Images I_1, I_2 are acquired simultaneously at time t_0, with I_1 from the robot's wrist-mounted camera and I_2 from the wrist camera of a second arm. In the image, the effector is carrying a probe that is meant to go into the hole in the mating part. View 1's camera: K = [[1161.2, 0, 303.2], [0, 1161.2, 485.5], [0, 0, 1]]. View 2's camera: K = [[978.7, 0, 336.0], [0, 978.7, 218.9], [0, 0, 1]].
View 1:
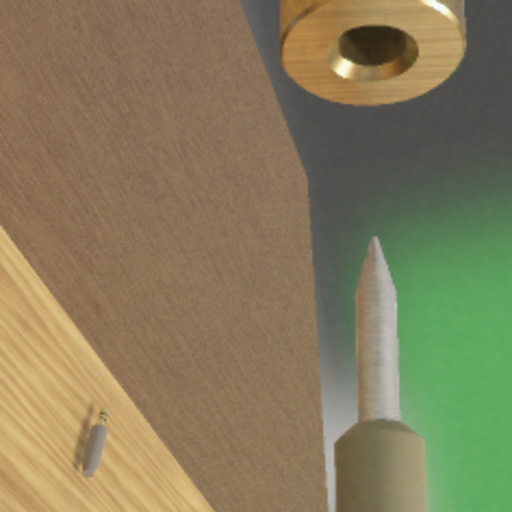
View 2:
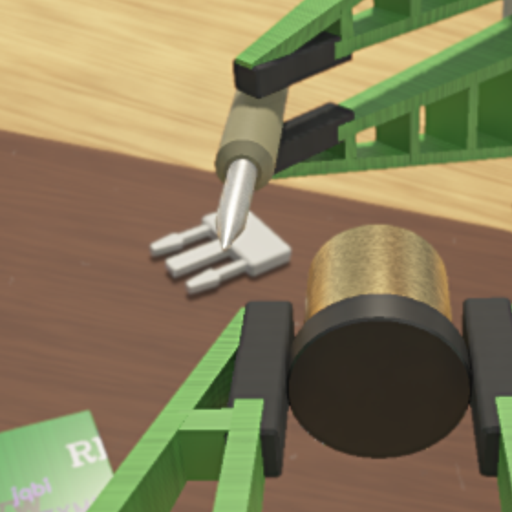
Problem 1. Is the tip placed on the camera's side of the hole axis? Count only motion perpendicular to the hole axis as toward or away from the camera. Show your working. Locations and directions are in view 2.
View 2: tip at [224, 249], hole at [377, 282]
View 1: tip at [374, 237], hole at [372, 54]
Let g be the gap along the axis, d the offset away from view 2's camera, and s the offset to the right in view 2
s ≈ -23.3 mm
In view 2 it looks 5.4 mm out along the axis: 0.57 g - 0.81 d - 0.12 s = 5.4
In view 1 it looks 21.6 mm out along the axis: 0.82 g + 0.08 d - 0.57 s = 21.6
Solving: g = 9.8 mm, d = 3.7 mm
Answer: No

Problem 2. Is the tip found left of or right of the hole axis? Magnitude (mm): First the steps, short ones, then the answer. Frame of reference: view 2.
Tip at [224, 249], hole at [377, 282]
Gap along the axis ≈ 9.9 mm
Pushed straight in, it lands at [215, 286]
Its miss has a component of 159.9 px left
Scale that way ≈ 6.86 px/mm
Offset = 159.9 / 6.86 = 23.3 mm
Answer: Left, 23.3 mm
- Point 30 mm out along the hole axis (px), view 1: [378, 311]
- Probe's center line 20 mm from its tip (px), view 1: [378, 387]
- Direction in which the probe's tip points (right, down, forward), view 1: [-0.01, -0.96, 0.26]
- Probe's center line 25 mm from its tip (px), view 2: [242, 172]
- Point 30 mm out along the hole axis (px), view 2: [375, 181]
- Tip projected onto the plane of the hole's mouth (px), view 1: [372, 167]
